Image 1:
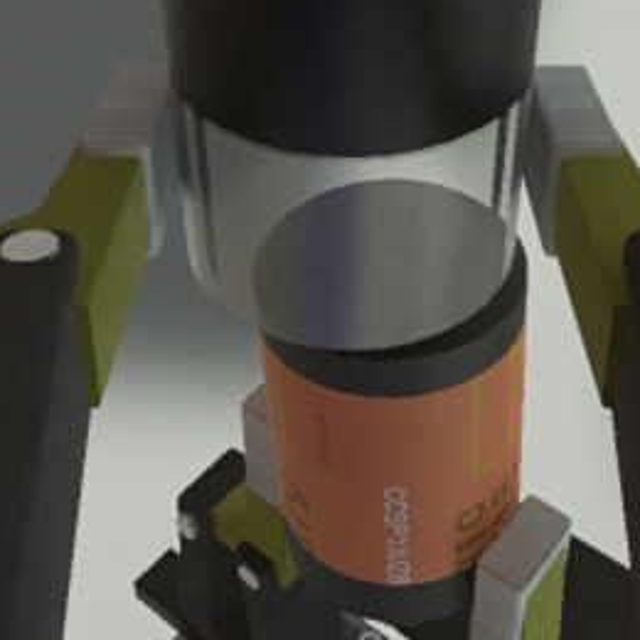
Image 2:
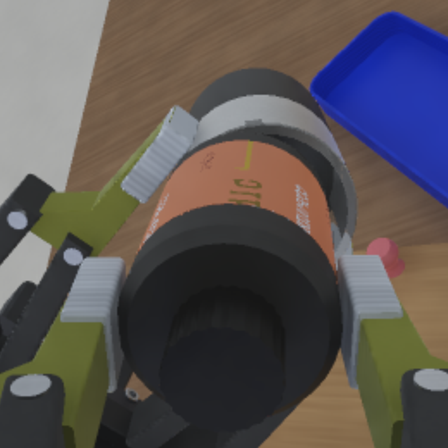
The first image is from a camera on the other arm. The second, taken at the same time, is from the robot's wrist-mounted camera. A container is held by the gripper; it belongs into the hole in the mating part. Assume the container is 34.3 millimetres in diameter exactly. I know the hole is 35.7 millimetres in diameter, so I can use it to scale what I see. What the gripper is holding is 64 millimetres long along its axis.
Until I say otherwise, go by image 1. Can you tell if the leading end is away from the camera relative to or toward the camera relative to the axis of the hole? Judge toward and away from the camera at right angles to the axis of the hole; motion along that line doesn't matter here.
Toward
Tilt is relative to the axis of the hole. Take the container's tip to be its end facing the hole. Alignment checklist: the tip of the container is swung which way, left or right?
left
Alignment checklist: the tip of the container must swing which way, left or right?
right
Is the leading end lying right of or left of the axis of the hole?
Right
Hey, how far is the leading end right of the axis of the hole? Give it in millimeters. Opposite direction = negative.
4.7
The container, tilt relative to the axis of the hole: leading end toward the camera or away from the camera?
Away
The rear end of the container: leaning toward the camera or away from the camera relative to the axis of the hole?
Toward
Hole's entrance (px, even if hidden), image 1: (351, 231)
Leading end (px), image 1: (388, 249)
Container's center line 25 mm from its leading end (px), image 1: (395, 394)
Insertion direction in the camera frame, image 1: [0.00, -0.83, -0.55]
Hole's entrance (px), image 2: (264, 216)
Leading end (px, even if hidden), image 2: (245, 210)
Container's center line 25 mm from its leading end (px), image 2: (238, 260)
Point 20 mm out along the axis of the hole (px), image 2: (269, 254)
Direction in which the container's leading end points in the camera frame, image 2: [0.05, -0.46, 0.89]
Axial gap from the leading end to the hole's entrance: 2.1 mm
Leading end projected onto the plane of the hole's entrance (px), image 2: (244, 206)
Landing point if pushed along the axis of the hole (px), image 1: (388, 236)
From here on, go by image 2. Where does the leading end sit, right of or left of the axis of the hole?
Left
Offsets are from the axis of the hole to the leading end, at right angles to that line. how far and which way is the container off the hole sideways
4.0 mm left
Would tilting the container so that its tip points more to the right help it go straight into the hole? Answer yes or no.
no
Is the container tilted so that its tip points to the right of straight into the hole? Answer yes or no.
yes
